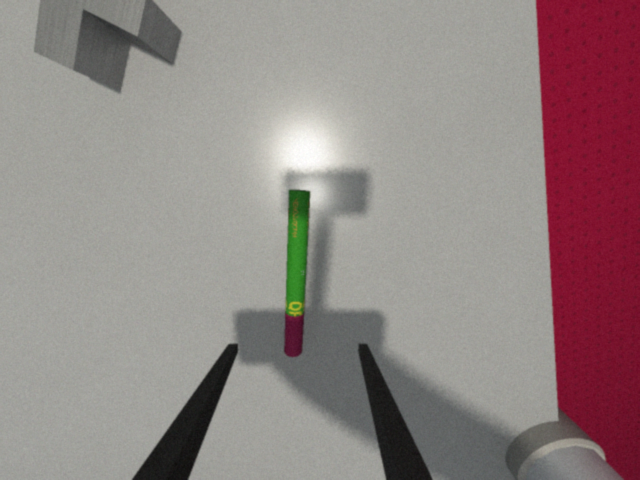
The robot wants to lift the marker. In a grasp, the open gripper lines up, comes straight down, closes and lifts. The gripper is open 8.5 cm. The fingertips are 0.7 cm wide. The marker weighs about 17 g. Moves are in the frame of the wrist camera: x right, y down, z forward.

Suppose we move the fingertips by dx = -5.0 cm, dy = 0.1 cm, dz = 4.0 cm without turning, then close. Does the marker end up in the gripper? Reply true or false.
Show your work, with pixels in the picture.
Open fingertips: (196, 326) and (294, 327)
Their height above the table: 0.4 cm
Way in: a finger hits the marker at (293, 333).
Answer: false

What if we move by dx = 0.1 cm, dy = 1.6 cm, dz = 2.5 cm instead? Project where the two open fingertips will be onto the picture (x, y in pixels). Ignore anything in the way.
(250, 352) and (354, 352)

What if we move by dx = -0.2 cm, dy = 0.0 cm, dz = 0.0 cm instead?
(235, 346) and (355, 346)
